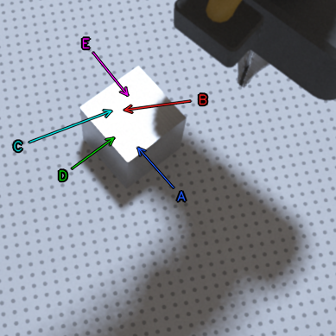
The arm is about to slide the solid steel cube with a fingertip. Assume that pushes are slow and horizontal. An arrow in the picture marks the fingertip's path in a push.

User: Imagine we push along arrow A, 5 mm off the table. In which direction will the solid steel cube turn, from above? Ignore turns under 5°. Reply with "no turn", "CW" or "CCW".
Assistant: no turn
